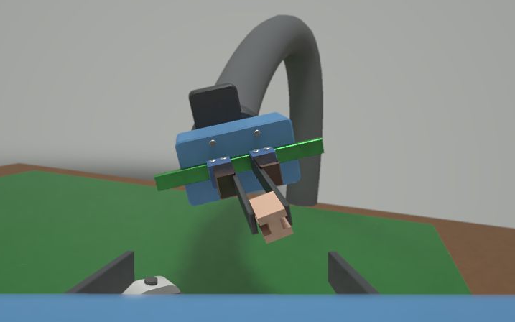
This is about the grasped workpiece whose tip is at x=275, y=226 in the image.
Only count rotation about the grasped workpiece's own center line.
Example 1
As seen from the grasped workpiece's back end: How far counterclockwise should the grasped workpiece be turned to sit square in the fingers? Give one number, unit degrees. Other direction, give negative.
8
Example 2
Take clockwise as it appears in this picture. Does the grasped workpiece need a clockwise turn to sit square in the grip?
yes
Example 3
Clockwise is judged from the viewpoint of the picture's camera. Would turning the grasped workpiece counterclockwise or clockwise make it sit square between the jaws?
clockwise
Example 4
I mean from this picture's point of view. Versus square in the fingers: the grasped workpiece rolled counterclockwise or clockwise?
counterclockwise
